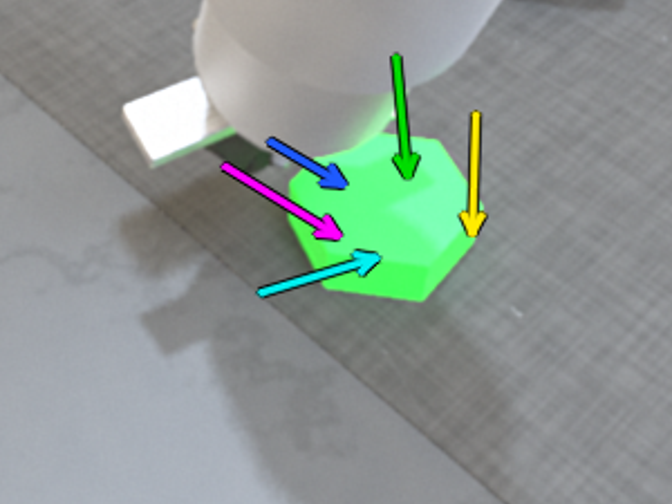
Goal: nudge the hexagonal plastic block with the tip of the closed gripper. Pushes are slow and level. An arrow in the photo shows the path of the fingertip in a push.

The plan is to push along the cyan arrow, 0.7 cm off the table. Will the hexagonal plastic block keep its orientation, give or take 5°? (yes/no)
no

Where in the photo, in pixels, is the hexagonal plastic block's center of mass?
[382, 212]

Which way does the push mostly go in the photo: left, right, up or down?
right

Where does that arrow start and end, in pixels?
From [261, 292] to [375, 258]
